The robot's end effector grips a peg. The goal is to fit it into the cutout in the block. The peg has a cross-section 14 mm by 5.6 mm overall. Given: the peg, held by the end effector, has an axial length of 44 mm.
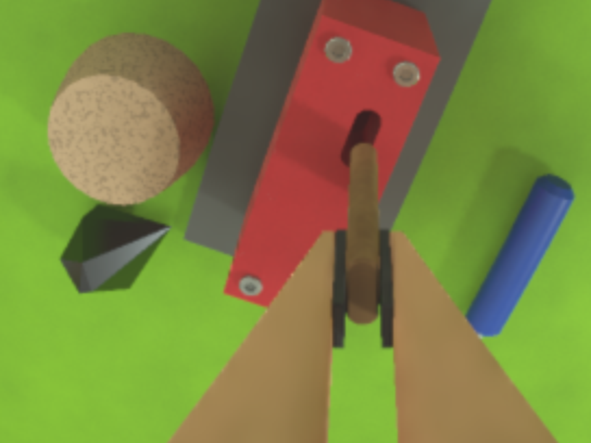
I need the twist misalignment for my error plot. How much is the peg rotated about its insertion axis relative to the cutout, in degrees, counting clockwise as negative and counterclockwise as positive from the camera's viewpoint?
20.5°

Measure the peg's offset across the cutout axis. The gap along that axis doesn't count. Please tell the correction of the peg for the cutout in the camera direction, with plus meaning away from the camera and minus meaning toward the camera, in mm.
-7.3 mm

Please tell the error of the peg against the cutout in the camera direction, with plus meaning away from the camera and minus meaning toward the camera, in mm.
+7.3 mm
